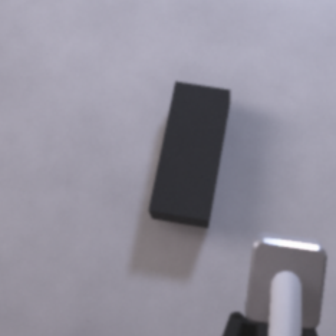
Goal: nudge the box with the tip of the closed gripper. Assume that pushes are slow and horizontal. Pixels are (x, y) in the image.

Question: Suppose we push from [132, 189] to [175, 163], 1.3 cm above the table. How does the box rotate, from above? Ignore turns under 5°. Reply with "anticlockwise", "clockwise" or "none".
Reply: anticlockwise
